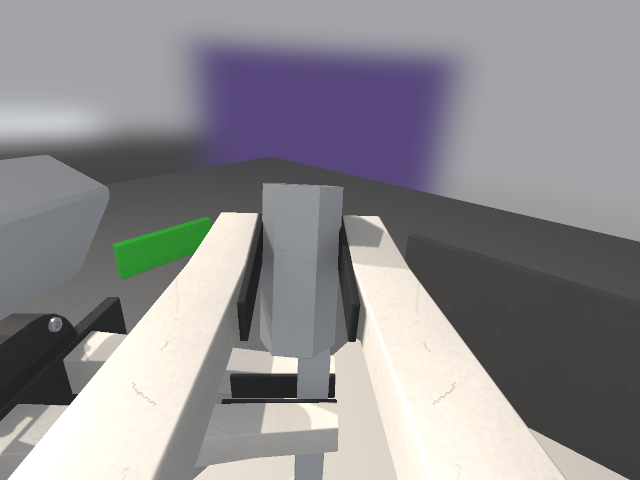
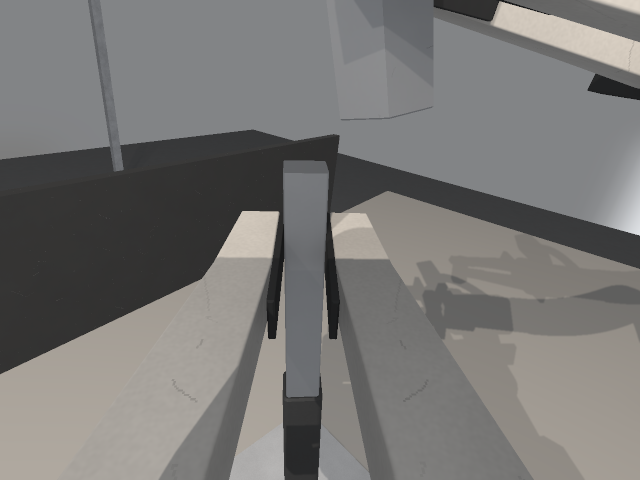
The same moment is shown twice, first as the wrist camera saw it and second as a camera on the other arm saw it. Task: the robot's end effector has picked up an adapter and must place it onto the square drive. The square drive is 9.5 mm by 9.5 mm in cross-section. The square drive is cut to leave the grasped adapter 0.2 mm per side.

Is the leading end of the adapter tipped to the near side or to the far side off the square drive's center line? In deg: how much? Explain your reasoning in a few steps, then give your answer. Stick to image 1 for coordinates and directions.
Leading end at (296, 342)
30 mm back along its center line: (301, 224)
If it were straight, that would be at (300, 229)
The difference has a component of 7.1 px to the far side
At about 1.33 px/mm, that's 7.1 / 1.33 = 5.3 mm
Its rear end leans asin(5.3 / 30) = 10° that way, so its leading end points to the near side
Final answer: Near side, 10 degrees
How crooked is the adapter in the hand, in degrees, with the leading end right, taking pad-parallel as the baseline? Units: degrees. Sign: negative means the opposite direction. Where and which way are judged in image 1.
-1
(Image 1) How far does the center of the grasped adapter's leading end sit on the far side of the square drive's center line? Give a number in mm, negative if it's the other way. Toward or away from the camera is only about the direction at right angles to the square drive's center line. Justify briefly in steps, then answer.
Image 1: leading end at (296, 342), square drive at (314, 349)
Image 2: leading end at (383, 110), square drive at (305, 166)
Let g be the gap along the axis, d the offset away from image 1's camera, and s the offset to the right in image 1
s ≈ -4.8 mm
In image 1 it looks 1.4 mm out along the axis: 0.81 g + 0.59 d + 0.02 s = 1.4
In image 2 it looks 14.8 mm across the axis (right is positive): -1.0 d - 0.01 s = 14.8
Solving: g = 12.6 mm, d = -14.8 mm
Final answer: -14.8
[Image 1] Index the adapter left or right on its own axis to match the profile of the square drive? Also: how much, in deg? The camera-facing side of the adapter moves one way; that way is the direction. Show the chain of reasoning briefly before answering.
Across its leading end, its midline runs from (262, 339) to (332, 345)
Matched to the square drive, that would run from (261, 341) to (332, 343)
So it's rolled about 8° left
Final answer: Right, 8 degrees
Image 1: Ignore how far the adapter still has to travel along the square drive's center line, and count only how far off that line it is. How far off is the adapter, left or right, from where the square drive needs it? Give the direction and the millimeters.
4.8 mm left
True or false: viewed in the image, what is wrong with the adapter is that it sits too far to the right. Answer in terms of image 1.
False
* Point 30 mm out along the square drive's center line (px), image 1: (318, 257)
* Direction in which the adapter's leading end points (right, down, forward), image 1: [-0.05, 0.99, 0.17]
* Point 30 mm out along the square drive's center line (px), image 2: (307, 1)
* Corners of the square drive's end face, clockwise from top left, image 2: (283, 160), (325, 160), (329, 173), (282, 173)
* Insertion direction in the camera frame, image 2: [-0.03, 0.89, 0.46]
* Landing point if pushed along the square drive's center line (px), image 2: (376, 174)
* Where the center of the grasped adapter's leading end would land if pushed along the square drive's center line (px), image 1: (295, 383)
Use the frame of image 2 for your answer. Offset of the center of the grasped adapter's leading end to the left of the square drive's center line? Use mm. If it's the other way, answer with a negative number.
-15.2
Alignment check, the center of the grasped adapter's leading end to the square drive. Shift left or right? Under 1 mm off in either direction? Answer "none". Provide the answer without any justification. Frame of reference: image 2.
Left
